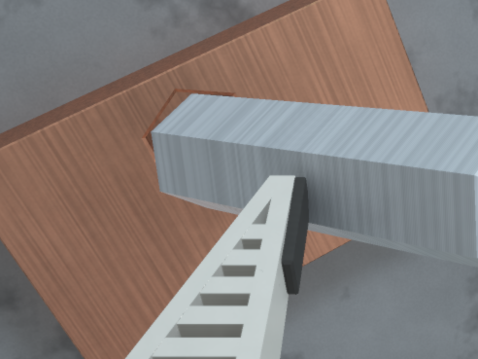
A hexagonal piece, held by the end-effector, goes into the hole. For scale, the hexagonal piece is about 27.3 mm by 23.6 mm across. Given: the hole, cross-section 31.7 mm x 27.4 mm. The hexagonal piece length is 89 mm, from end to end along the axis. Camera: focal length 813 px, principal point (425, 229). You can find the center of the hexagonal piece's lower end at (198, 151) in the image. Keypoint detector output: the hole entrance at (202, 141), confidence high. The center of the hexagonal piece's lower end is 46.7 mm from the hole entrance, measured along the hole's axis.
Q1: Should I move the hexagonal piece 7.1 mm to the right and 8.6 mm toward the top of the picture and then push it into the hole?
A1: No. That move goes the wrong way. Swing the hexagonal piece's tail end 28° to the left and 4° toward the bottom of the picture, pivoting on its tip. Turn it 21° anticlockwise, as seen from its tail end. Move the hexagonal piece 7.1 mm to the right and 8.6 mm toward the bottom of the picture. Then push it straight in.
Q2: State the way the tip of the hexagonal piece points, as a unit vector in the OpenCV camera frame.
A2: [-0.78, -0.15, 0.61]
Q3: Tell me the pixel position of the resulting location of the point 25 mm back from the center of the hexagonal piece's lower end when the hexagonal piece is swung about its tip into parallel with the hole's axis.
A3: (215, 179)
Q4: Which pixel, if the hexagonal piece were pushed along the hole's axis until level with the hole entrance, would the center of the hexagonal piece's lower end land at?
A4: (174, 113)
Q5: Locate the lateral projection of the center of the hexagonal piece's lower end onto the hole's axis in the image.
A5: (231, 183)
